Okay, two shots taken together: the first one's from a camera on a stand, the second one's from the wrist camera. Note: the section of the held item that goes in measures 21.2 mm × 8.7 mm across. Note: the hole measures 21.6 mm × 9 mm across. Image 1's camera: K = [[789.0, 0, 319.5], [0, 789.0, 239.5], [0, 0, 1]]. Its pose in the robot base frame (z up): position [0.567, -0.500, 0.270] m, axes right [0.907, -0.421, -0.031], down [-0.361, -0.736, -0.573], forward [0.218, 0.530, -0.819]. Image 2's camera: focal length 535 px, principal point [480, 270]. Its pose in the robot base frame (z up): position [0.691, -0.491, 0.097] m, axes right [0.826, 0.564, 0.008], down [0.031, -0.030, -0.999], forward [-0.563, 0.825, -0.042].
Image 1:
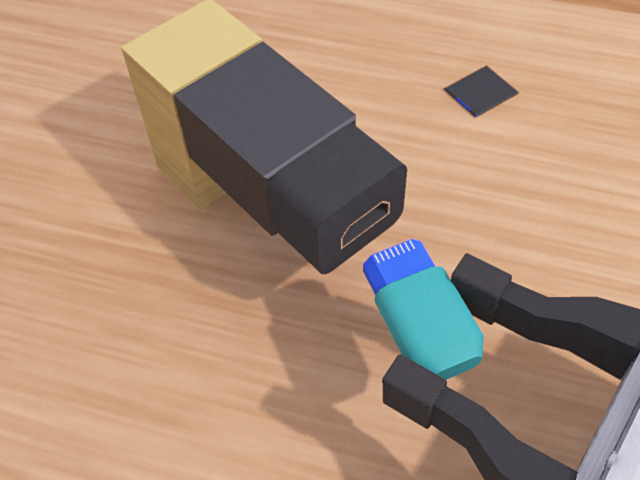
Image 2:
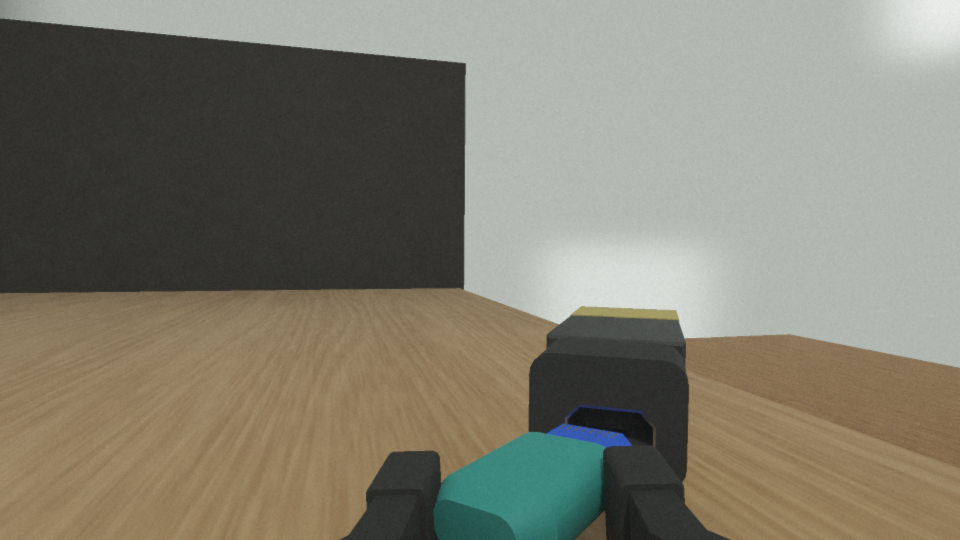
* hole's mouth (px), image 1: [365, 222]
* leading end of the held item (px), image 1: [391, 253]
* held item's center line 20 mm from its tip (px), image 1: [418, 301]
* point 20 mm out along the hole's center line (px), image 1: [406, 258]
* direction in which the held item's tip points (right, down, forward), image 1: [-0.38, -0.76, 0.52]
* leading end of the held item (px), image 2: [593, 446]
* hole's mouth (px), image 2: [609, 427]
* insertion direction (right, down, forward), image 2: [0.31, -0.04, 0.95]
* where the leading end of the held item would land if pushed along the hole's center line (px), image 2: [599, 425]
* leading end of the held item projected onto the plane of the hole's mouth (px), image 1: [360, 226]

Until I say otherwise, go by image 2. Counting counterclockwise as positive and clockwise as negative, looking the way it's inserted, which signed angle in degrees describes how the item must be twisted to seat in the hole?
-3.3°

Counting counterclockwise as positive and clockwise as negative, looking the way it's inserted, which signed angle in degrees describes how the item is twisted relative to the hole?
3.3°

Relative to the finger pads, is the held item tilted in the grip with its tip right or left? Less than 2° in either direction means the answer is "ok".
right

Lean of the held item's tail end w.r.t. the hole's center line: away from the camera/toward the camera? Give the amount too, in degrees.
5.9° away

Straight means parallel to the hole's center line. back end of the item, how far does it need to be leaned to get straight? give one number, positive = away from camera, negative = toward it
-5.9°
